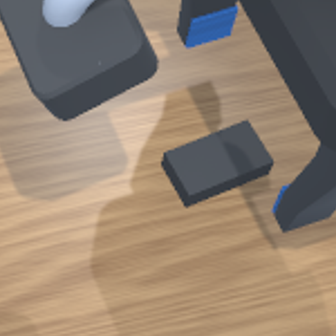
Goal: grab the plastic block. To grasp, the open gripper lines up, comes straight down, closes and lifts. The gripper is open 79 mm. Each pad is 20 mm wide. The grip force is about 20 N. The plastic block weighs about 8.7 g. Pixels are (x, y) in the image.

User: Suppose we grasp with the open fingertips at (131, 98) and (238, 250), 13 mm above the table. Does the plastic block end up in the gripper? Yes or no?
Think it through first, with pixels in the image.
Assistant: Way in: clear.
Between the pads: nothing. They close 2 mm short of it.
Answer: No
